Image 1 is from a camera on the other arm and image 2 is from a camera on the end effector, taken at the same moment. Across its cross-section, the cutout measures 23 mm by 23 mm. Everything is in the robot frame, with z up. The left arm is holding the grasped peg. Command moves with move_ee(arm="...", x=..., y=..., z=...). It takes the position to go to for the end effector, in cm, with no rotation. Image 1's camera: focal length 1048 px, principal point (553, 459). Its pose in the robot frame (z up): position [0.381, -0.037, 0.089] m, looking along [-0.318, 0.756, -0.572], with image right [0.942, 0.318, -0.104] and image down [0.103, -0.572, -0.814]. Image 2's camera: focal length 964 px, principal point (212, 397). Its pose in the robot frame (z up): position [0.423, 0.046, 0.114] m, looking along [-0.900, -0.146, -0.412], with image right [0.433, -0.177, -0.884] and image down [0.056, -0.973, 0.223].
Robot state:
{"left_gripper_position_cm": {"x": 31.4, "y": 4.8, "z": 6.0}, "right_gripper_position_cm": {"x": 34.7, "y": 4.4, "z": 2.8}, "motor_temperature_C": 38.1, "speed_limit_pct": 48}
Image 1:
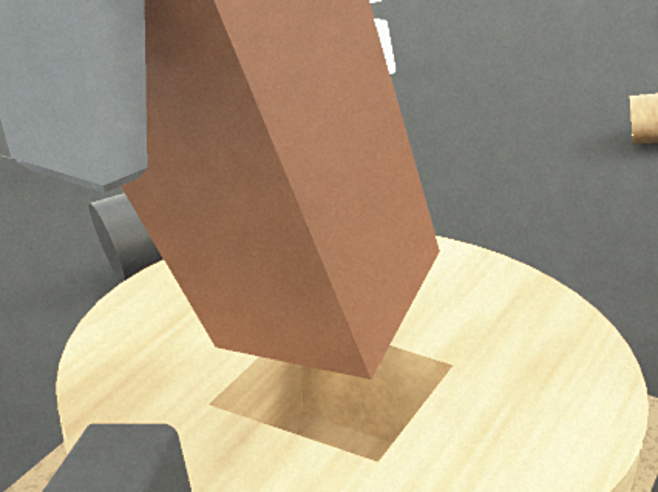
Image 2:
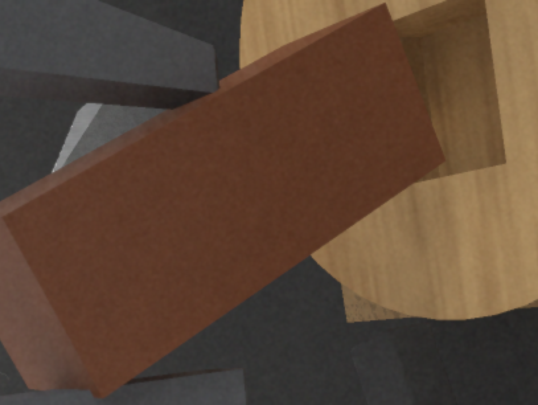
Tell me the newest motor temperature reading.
38.1 C
